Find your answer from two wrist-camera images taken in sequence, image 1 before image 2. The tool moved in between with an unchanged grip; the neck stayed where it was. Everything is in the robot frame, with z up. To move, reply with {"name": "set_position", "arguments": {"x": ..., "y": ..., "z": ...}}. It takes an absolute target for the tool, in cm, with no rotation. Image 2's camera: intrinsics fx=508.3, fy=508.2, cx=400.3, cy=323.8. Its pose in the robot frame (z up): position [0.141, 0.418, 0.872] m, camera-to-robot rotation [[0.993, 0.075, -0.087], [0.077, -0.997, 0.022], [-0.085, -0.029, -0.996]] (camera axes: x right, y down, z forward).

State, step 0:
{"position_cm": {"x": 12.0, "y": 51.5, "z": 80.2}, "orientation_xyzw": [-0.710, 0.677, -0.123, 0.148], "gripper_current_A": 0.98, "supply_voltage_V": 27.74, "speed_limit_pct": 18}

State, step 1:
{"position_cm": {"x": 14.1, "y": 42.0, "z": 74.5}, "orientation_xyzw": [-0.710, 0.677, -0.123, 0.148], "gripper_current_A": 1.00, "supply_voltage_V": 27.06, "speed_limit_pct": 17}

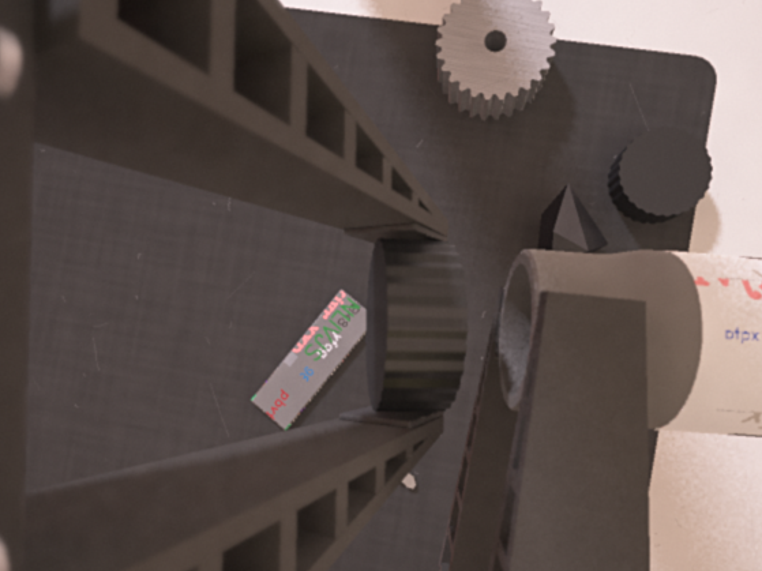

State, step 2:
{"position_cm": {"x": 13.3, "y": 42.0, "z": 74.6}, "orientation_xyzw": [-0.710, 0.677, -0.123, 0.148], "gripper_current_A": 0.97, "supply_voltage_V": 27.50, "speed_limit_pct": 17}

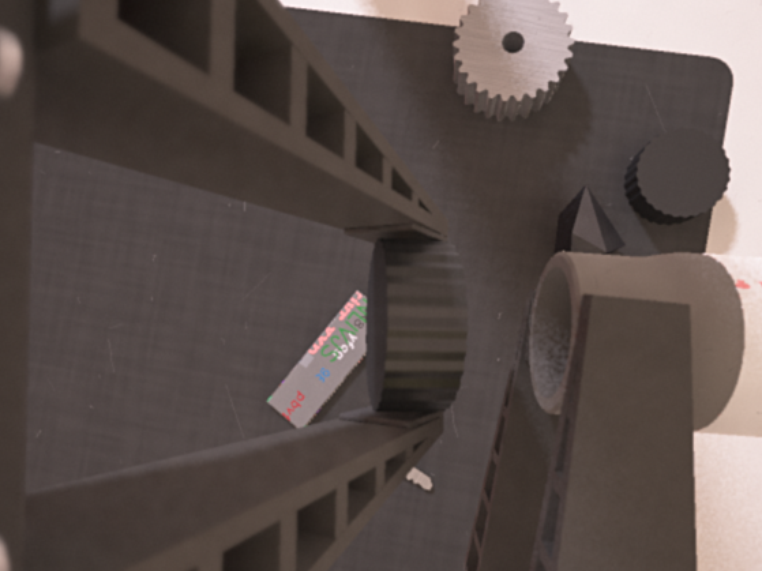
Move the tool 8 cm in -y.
{"name": "set_position", "arguments": {"x": 13.3, "y": 34.0, "z": 74.6}}
